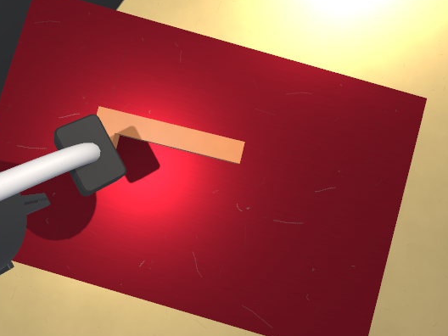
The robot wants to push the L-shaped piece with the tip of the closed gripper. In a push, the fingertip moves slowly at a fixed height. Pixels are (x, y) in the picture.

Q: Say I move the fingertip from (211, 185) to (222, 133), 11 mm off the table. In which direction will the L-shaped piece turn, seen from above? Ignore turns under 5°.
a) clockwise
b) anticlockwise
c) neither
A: b
